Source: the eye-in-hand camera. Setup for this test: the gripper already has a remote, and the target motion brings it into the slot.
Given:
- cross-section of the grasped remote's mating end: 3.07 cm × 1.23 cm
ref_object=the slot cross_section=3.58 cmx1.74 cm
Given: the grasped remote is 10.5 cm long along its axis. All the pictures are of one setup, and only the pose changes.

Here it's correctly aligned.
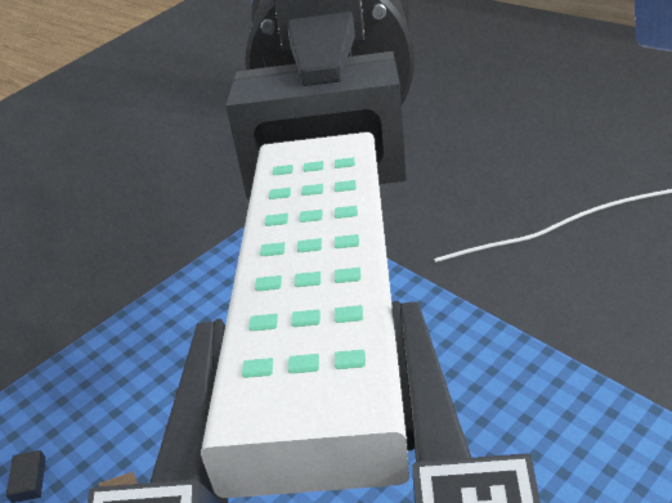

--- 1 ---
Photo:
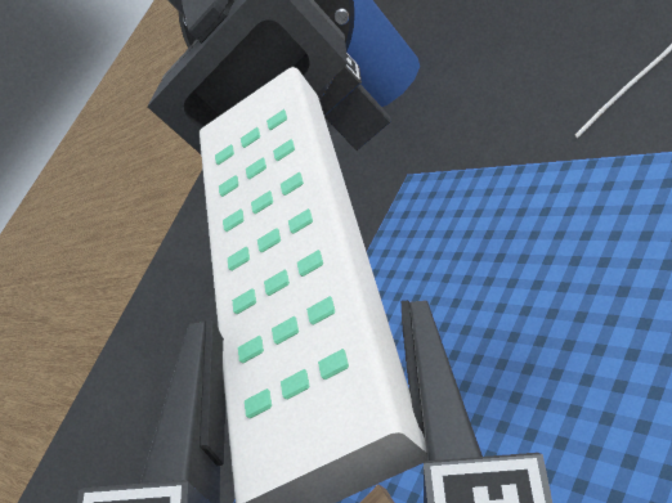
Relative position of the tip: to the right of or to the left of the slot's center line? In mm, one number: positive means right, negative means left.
4.9
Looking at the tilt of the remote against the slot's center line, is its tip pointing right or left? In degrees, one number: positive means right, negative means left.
-12
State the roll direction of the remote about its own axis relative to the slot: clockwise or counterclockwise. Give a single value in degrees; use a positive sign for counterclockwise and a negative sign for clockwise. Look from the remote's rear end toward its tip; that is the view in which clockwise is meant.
-10
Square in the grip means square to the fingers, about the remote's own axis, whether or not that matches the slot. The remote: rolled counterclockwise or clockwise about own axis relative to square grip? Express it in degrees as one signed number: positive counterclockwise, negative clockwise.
24
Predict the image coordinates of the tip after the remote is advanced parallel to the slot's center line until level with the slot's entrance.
[261, 100]
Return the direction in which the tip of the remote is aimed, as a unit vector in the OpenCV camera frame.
[-0.17, -0.74, 0.65]
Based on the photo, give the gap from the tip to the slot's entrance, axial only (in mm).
11.3 mm

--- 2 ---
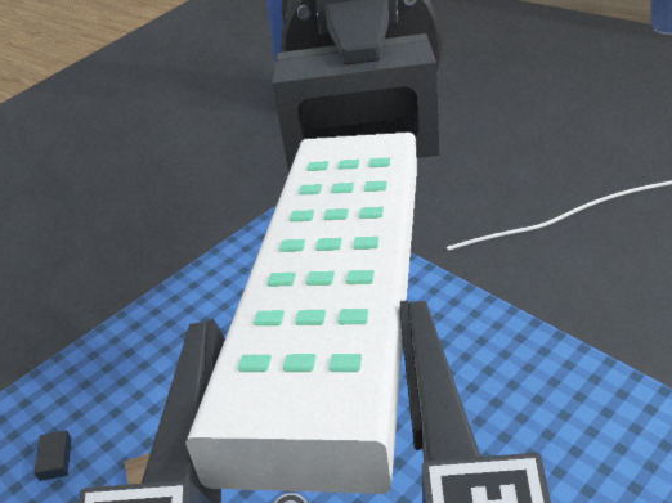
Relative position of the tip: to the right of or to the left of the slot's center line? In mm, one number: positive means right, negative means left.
-0.7
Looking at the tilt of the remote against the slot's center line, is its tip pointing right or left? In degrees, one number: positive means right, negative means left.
7
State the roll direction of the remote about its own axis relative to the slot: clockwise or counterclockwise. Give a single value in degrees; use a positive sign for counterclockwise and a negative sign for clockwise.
0
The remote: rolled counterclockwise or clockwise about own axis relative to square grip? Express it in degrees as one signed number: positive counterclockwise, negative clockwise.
0
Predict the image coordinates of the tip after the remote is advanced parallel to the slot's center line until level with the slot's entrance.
[356, 118]
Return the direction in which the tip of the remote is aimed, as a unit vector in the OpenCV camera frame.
[0.14, -0.62, 0.77]
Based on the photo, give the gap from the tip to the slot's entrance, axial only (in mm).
26.6 mm

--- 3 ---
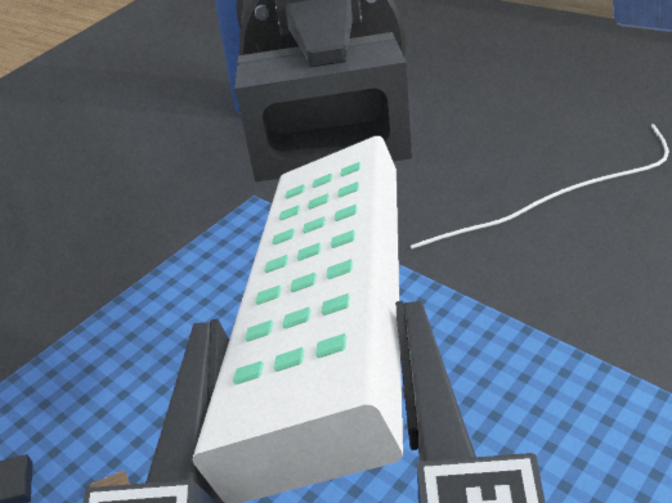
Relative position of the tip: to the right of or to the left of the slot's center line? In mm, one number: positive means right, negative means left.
0.5
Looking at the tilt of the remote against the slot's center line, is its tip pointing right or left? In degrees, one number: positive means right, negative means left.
7
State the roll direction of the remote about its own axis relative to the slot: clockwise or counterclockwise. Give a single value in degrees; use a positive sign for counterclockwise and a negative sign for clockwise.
17
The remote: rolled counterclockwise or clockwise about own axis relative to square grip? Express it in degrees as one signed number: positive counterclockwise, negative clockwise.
17
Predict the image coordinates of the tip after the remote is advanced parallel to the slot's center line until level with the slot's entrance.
[332, 149]
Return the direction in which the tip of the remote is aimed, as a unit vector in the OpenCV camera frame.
[0.07, -0.56, 0.82]
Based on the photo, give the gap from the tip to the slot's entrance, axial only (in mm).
16.6 mm
